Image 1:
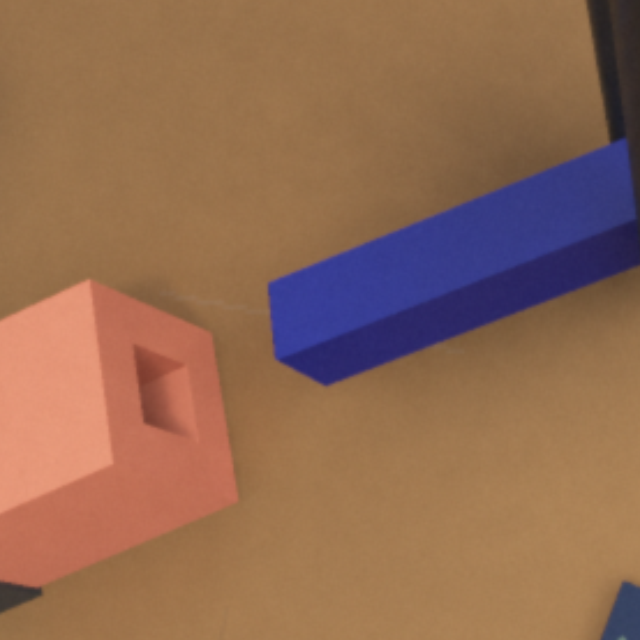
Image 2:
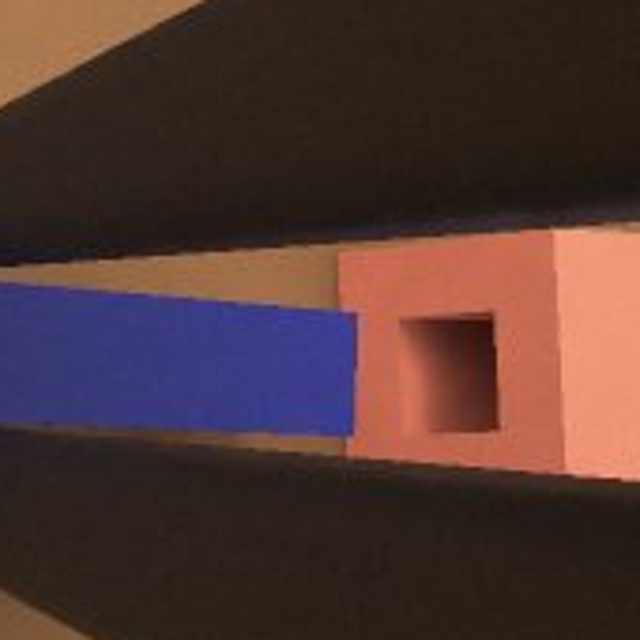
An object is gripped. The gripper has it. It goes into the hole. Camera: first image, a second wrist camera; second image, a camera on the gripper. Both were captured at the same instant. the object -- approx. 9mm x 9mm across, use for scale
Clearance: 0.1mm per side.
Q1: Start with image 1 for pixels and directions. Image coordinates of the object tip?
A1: (293, 336)

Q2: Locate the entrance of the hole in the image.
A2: (166, 393)

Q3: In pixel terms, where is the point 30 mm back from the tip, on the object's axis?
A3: (547, 236)

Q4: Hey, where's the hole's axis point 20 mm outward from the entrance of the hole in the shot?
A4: (325, 322)

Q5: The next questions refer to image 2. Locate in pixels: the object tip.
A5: (312, 374)

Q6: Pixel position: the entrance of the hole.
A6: (448, 374)

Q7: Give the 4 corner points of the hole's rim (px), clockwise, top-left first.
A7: (397, 318), (494, 310), (500, 431), (403, 435)

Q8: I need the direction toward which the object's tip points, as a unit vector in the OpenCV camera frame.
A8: [0.76, 0.05, 0.64]

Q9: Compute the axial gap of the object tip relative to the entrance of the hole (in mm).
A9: 16 mm

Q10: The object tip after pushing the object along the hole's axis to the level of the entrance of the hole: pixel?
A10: (447, 373)

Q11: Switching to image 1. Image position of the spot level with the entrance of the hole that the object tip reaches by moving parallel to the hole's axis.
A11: (166, 393)

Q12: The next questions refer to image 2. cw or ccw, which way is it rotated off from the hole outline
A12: cw

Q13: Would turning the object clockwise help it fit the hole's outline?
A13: No.

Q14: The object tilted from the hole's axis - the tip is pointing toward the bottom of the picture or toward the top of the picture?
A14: Down

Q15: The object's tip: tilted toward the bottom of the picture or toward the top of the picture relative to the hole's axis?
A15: Down

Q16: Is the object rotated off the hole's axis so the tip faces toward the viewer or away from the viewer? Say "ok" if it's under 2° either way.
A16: ok
